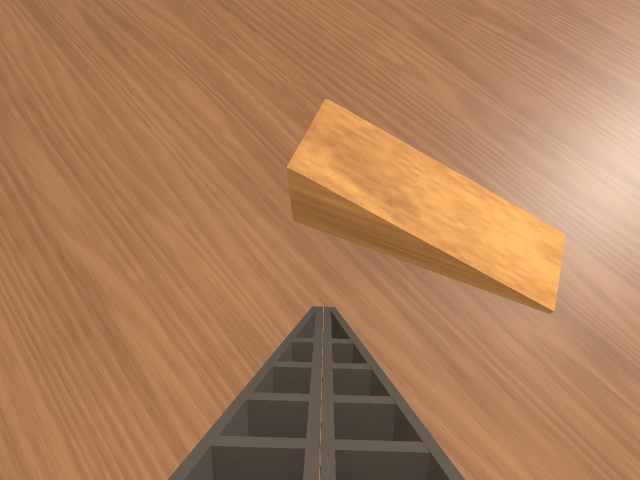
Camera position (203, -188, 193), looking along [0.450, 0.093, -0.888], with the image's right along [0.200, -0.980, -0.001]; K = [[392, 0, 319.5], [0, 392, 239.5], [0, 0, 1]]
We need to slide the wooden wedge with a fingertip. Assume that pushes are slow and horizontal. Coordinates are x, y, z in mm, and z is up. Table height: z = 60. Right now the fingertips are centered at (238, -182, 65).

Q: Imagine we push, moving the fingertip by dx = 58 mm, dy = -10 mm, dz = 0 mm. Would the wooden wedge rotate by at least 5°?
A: Yes.

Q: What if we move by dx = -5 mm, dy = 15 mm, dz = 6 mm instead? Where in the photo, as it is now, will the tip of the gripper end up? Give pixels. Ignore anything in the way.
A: (272, 321)

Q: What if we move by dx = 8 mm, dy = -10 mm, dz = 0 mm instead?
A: (357, 304)

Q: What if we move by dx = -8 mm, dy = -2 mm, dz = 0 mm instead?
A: (324, 344)

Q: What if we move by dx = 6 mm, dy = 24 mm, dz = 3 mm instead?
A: (256, 286)

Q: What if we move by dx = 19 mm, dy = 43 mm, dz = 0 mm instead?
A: (217, 248)

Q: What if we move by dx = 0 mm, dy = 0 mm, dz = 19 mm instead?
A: (323, 301)
